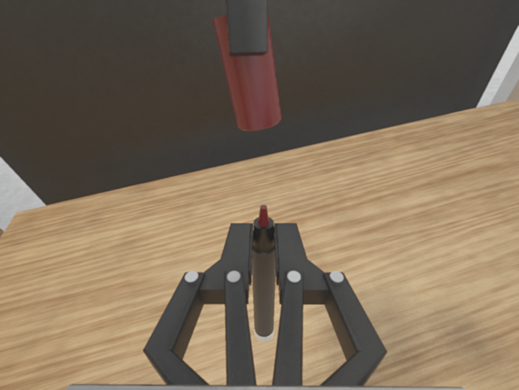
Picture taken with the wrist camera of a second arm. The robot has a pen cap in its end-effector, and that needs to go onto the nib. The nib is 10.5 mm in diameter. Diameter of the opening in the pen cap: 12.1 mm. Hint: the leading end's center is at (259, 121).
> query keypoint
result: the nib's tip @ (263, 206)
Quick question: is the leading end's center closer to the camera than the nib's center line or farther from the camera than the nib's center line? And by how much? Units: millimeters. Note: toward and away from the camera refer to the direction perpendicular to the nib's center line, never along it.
Farther, 1 mm
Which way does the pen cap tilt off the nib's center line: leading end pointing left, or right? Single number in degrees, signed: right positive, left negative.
+9
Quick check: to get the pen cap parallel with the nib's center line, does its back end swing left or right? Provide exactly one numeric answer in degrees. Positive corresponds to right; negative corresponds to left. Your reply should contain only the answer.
+9
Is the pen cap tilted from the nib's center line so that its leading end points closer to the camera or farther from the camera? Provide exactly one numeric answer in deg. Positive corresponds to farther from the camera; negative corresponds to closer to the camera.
+1
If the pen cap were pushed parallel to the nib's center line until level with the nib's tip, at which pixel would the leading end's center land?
(260, 205)
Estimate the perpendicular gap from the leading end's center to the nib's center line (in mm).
2 mm
